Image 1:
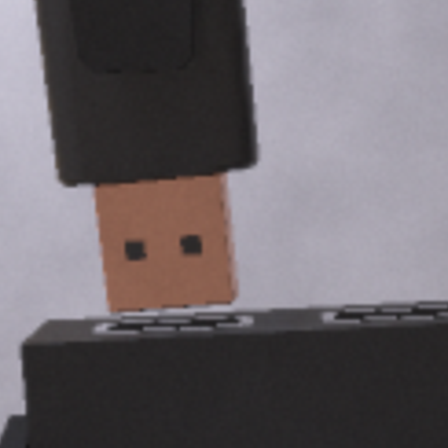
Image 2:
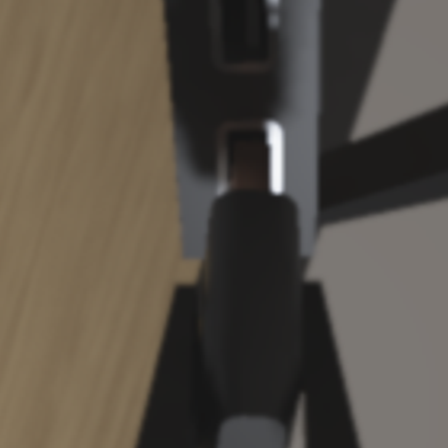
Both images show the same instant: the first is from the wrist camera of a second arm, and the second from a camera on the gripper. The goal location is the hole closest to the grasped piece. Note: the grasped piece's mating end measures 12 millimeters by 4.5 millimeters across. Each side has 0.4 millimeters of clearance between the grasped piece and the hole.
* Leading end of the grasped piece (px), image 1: (174, 306)
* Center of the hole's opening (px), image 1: (174, 325)
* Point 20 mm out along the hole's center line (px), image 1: (159, 106)
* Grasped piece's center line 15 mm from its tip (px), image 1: (156, 143)
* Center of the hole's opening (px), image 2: (249, 172)
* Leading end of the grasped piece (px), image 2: (249, 180)
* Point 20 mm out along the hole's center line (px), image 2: (248, 281)
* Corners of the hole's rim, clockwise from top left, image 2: (225, 129), (269, 128), (271, 213), (229, 214)
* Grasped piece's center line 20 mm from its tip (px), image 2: (249, 297)
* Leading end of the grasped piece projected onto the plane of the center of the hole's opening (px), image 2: (249, 171)
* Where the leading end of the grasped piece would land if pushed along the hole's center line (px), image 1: (175, 325)
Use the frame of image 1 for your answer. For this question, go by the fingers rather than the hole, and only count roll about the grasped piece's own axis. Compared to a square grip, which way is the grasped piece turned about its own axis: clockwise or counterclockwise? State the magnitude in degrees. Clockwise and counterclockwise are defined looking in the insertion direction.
7 degrees clockwise
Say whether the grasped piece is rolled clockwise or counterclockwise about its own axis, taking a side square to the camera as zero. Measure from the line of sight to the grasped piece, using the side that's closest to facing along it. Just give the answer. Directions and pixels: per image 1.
Clockwise
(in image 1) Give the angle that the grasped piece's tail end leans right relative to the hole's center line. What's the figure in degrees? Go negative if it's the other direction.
-3
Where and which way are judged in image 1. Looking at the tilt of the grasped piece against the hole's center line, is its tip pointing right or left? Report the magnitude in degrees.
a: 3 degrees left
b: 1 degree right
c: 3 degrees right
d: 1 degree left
c
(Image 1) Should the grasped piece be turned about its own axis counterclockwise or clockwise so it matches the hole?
Counterclockwise
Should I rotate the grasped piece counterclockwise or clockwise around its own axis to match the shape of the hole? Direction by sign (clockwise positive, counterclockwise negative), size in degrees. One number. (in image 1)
-7
